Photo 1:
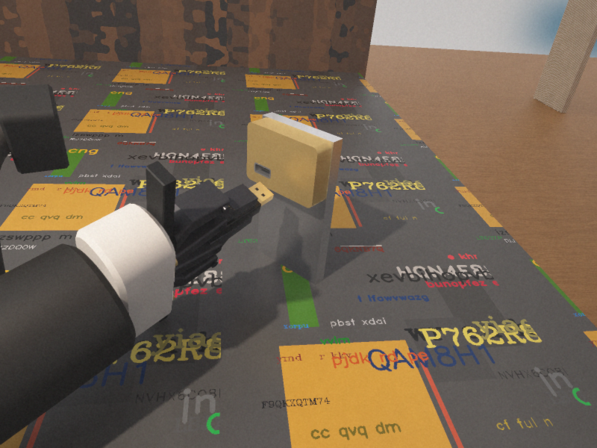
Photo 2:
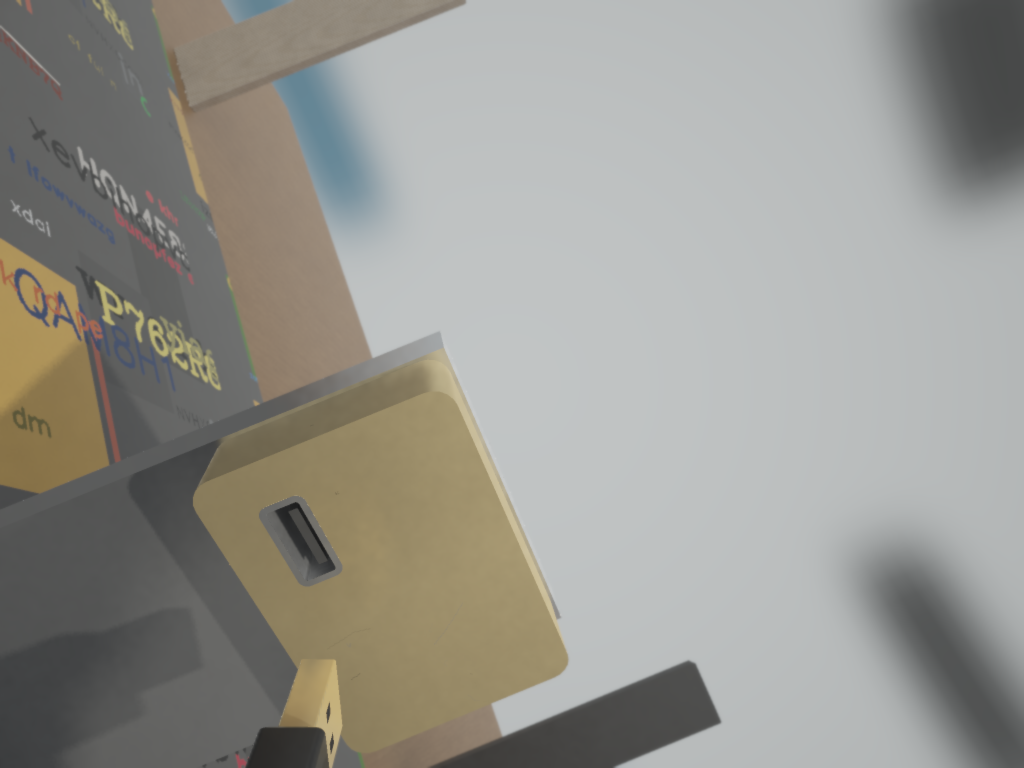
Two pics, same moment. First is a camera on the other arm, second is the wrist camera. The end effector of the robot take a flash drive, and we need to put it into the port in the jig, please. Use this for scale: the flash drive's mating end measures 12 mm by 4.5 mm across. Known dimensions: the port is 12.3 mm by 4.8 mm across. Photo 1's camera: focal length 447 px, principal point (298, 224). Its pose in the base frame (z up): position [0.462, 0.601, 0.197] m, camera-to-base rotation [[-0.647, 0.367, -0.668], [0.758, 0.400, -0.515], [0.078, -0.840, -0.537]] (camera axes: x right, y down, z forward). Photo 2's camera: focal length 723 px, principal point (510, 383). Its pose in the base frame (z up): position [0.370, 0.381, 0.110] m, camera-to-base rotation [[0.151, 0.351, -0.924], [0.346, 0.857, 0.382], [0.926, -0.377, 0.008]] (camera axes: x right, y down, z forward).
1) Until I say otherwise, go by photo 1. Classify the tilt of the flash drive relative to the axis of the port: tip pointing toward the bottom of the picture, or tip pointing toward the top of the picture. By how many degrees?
up, 6°
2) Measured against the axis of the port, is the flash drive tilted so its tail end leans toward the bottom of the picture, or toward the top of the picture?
down
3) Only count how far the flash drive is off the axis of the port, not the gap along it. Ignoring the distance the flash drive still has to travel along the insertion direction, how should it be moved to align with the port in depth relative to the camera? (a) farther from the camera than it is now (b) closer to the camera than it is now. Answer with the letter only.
a
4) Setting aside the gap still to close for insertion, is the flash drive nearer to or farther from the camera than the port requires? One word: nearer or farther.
nearer
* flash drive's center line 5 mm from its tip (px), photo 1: (260, 194)
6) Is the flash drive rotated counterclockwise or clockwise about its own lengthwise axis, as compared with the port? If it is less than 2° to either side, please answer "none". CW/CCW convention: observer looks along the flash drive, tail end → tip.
clockwise
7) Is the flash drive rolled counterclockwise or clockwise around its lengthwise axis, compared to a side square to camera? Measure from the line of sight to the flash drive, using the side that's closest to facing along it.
counterclockwise
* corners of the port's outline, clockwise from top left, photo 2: (265, 514), (297, 500), (336, 568), (305, 581)
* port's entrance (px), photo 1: (262, 170)
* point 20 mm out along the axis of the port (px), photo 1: (238, 180)
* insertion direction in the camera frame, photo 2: [-0.15, -0.35, 0.92]
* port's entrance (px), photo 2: (301, 542)
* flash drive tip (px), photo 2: (322, 692)
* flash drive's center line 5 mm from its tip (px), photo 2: (313, 723)
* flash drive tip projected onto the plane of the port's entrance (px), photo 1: (280, 183)
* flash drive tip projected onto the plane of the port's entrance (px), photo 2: (330, 630)
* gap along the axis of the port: 12 mm
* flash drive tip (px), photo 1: (266, 190)
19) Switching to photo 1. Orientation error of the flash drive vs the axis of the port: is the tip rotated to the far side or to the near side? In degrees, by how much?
near side, 6°
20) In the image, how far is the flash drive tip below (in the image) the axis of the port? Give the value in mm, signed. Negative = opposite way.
12
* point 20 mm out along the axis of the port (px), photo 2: (281, 638)
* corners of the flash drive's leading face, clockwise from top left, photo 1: (260, 181), (274, 194), (272, 199), (258, 186)
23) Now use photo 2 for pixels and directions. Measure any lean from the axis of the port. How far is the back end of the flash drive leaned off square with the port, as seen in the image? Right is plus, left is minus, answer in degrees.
-8°
